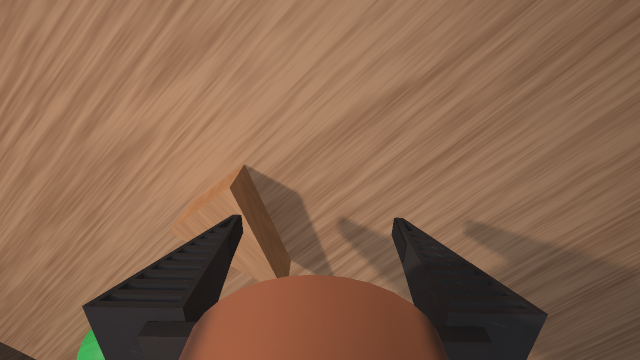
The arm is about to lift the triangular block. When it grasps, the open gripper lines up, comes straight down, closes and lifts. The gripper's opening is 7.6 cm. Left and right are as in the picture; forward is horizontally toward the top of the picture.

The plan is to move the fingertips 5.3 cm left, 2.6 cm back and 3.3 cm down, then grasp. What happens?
It's held firmly, and lifts cleanly.

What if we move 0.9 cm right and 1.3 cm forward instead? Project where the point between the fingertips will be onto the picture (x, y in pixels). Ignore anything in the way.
[336, 201]

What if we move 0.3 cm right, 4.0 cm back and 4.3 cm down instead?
[322, 238]

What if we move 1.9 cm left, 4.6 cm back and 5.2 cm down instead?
[292, 238]

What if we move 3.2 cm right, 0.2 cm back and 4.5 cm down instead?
[367, 188]
